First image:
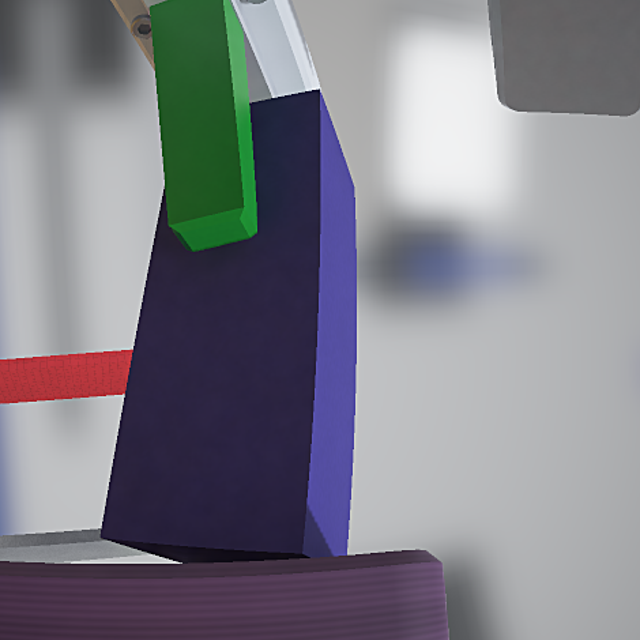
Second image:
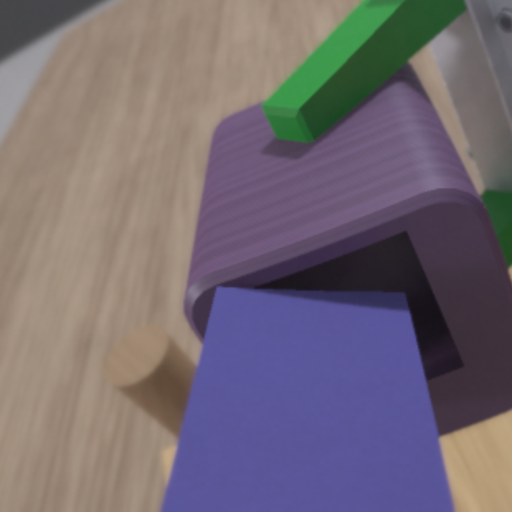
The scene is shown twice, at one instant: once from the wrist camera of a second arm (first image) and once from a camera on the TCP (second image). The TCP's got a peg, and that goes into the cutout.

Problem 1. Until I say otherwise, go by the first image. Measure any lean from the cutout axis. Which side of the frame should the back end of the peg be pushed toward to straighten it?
Left

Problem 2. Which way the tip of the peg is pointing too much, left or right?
It points too much to the left.

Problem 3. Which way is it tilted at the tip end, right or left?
left

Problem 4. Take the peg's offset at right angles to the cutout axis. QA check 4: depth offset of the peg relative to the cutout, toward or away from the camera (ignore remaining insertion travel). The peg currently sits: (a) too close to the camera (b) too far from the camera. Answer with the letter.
b

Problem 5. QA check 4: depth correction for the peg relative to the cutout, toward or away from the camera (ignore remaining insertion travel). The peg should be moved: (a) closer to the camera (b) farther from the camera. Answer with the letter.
a

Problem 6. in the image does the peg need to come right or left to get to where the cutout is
right

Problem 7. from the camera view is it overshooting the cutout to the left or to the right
to the left
